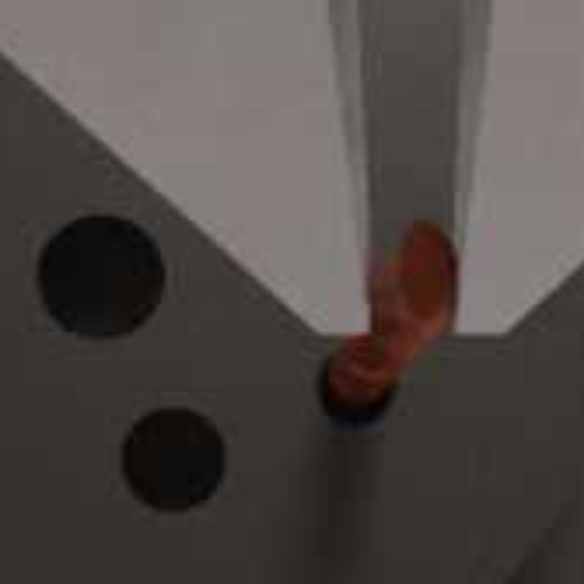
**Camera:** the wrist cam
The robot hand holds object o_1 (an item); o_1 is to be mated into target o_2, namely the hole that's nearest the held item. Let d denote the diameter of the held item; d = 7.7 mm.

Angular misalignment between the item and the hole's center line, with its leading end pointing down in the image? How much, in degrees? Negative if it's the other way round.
0

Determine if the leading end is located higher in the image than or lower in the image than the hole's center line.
Higher

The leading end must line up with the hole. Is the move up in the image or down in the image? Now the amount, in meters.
Down, 0.0015 m
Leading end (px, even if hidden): (357, 374)
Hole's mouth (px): (356, 386)
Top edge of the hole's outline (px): (356, 350)
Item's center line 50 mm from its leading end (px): (386, 327)
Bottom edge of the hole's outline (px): (356, 423)
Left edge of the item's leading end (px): (333, 374)
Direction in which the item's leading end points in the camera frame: [-0.10, 0.10, 0.99]
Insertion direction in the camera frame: [-0.10, 0.09, 0.99]

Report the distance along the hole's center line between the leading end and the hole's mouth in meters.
Unclear when looking along the axis: roughly 0.0000 to 0.0150 m. A look from the side would settle it.
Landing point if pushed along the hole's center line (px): (356, 375)
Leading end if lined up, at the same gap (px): (357, 385)
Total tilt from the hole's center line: 0 deg
